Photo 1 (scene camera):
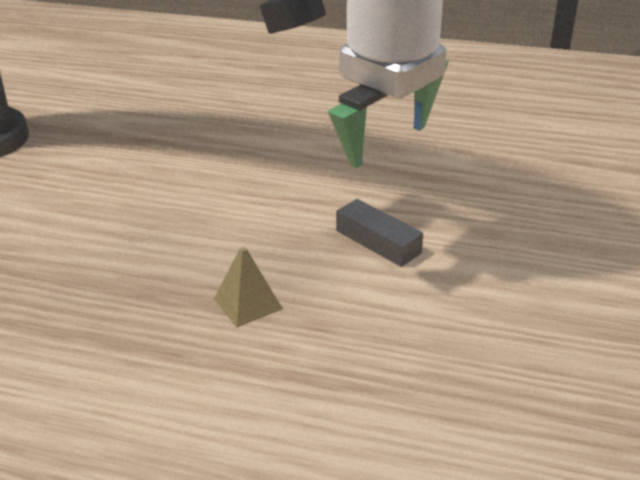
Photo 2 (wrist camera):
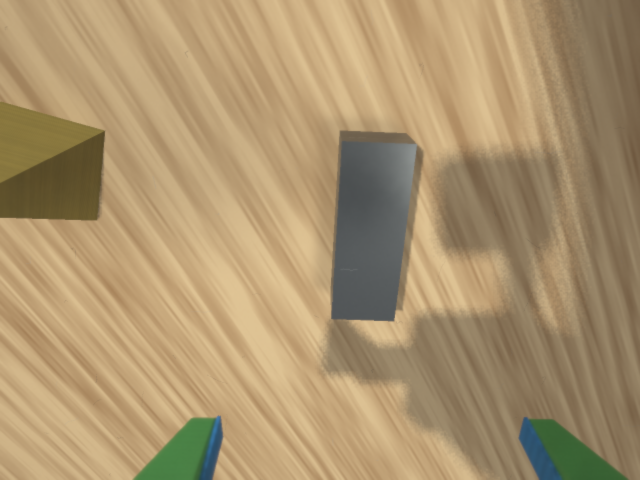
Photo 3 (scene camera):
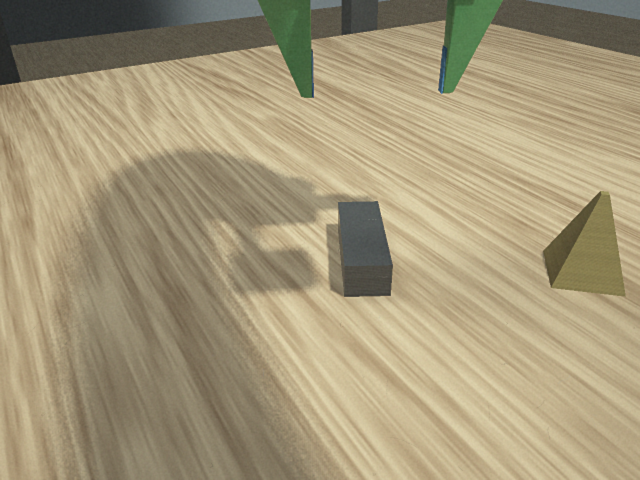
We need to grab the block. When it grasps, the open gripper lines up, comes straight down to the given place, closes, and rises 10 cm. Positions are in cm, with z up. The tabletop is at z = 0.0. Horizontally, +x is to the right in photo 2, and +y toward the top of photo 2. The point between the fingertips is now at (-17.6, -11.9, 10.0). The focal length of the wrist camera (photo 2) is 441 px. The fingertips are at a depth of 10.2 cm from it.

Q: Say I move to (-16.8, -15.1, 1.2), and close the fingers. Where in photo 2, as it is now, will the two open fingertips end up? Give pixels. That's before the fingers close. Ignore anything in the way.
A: (287, 323) and (443, 323)

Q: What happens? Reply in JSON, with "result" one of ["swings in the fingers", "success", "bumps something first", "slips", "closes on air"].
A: {"result": "closes on air"}

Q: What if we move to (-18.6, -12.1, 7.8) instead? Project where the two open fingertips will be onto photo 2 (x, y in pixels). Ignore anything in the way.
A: (201, 369) and (449, 370)

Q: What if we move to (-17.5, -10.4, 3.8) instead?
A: (258, 253) and (456, 254)

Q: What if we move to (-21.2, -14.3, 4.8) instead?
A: (158, 361) and (348, 361)
